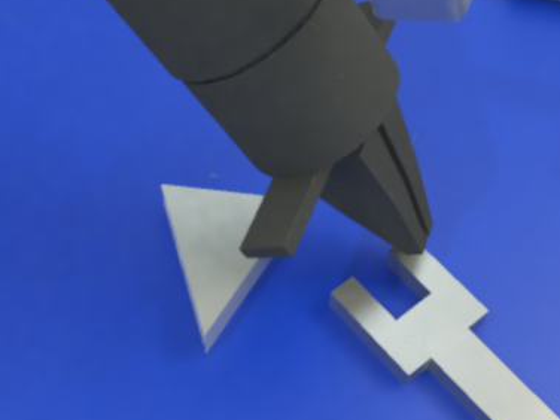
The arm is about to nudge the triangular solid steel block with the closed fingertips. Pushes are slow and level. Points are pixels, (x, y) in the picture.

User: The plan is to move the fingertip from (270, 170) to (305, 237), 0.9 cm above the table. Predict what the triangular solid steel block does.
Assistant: It slides, and turns clockwise by about 35° (seen from above).
